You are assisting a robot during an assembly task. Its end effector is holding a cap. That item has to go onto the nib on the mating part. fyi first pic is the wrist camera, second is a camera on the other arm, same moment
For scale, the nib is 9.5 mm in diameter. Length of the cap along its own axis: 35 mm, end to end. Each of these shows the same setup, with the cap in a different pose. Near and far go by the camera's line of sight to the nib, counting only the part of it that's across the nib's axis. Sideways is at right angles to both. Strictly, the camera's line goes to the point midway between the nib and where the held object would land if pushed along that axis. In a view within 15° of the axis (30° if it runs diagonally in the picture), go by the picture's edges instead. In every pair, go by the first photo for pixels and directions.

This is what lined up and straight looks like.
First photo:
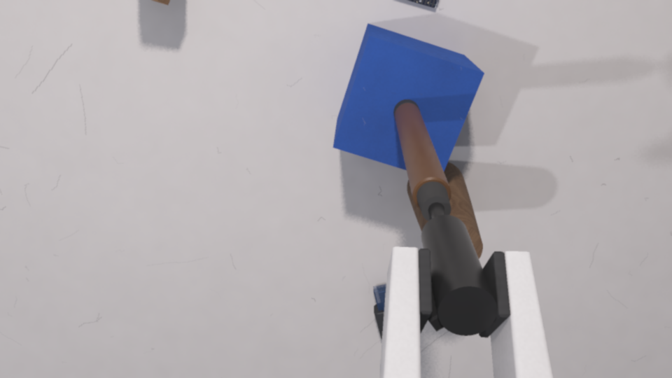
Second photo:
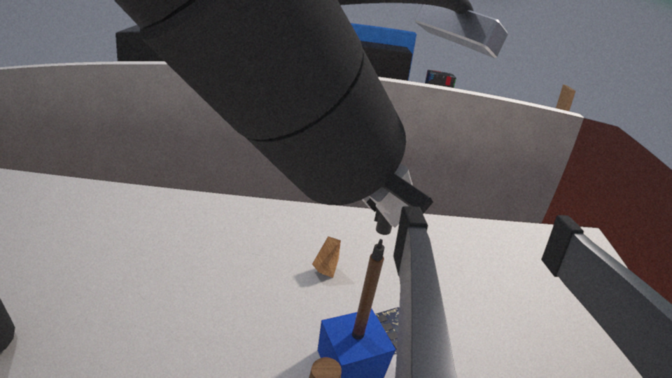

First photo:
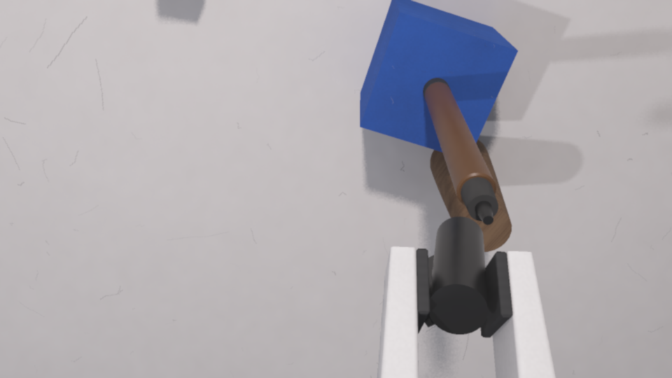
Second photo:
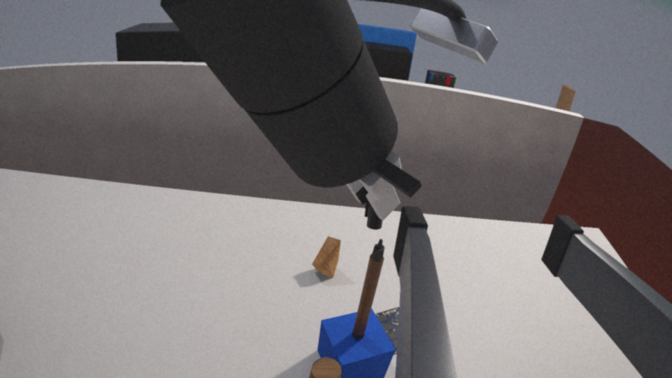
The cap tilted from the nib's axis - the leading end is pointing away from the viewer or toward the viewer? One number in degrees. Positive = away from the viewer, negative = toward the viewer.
9

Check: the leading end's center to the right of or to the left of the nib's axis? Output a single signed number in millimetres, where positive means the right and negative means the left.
-9
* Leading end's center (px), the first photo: (459, 237)
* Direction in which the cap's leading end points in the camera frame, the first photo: [0.22, -0.36, 0.91]
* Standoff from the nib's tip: 8 mm

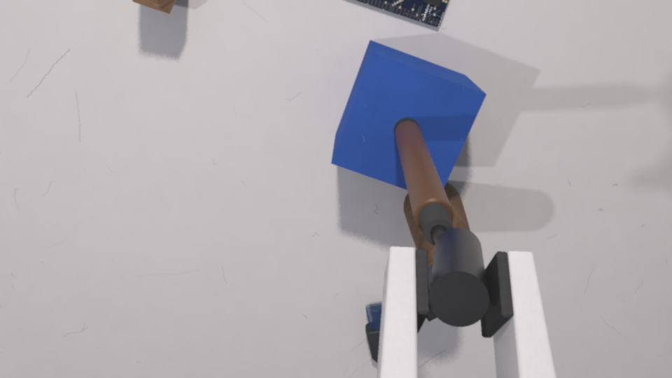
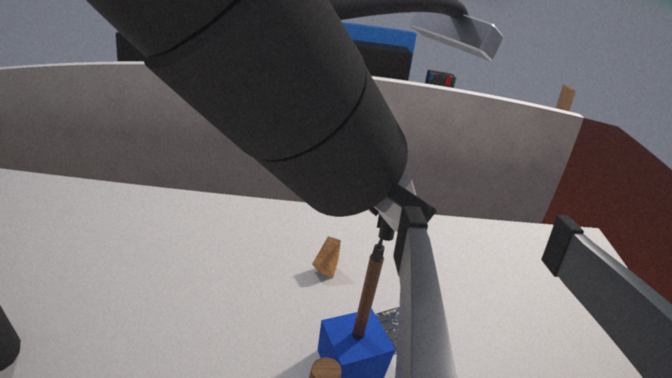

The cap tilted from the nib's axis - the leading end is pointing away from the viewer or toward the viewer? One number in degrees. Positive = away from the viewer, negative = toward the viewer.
12

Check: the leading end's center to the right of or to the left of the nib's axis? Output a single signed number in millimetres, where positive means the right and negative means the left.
3
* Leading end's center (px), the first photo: (458, 249)
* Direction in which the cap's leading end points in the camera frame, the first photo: [0.21, -0.19, 0.96]
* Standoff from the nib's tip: 5 mm

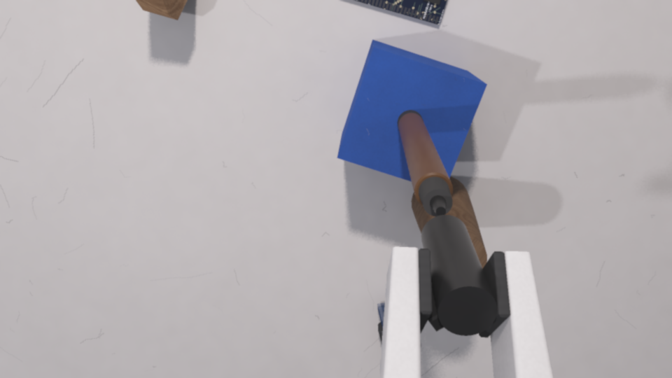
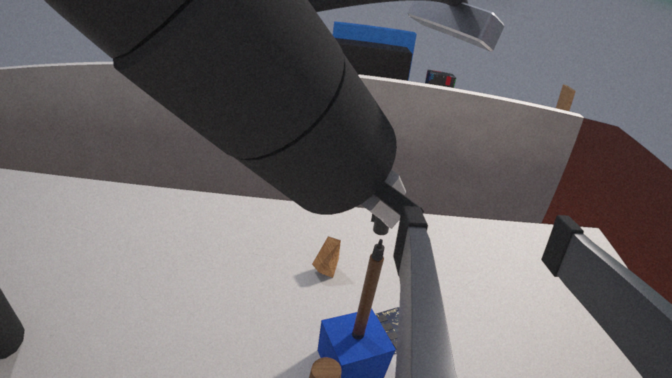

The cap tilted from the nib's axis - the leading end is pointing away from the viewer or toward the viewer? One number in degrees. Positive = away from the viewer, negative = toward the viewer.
-4

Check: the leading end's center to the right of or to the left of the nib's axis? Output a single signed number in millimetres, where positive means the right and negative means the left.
-1

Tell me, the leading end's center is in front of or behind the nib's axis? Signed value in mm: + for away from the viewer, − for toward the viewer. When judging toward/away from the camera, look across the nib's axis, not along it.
3
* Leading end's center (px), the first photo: (444, 235)
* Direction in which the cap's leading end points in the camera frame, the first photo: [0.05, -0.38, 0.92]
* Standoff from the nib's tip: 10 mm

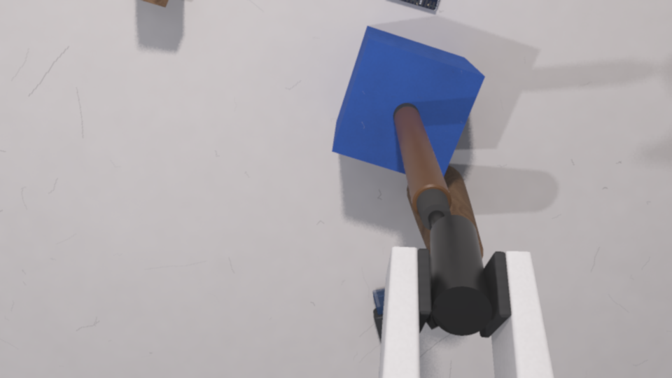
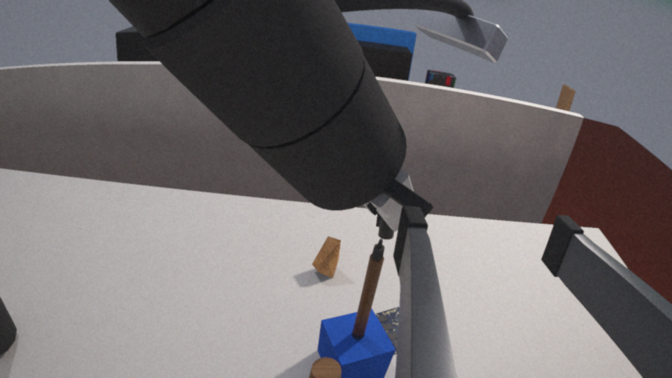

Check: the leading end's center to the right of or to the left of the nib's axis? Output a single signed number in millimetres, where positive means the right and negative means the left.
3

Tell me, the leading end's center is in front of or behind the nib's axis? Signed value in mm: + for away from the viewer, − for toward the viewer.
0
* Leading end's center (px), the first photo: (453, 235)
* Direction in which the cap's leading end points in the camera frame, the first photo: [0.15, -0.38, 0.91]
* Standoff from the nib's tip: 6 mm

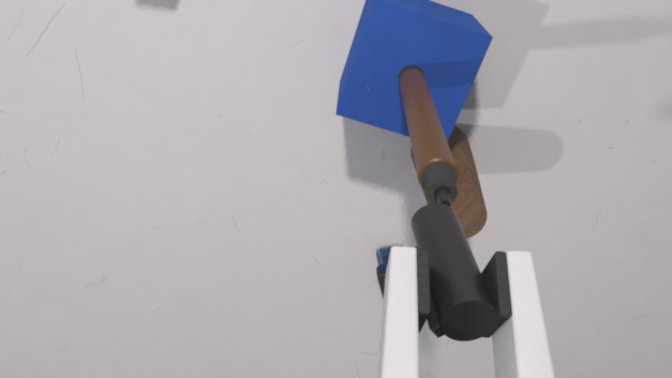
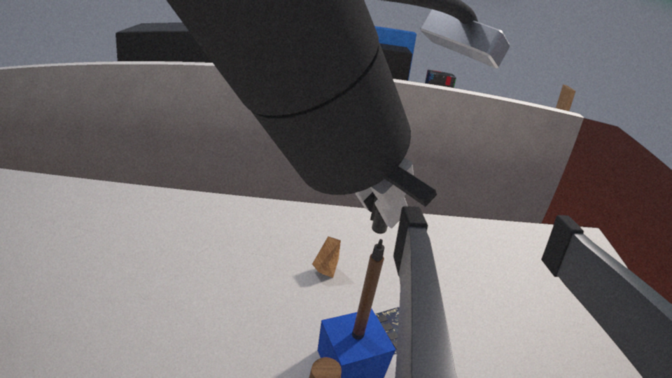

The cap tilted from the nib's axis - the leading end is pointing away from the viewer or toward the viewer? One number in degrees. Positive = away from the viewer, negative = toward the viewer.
-8

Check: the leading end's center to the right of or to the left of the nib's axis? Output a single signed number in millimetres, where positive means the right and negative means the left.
-4
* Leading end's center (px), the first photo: (433, 221)
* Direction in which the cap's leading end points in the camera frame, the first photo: [-0.06, -0.56, 0.83]
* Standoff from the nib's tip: 9 mm
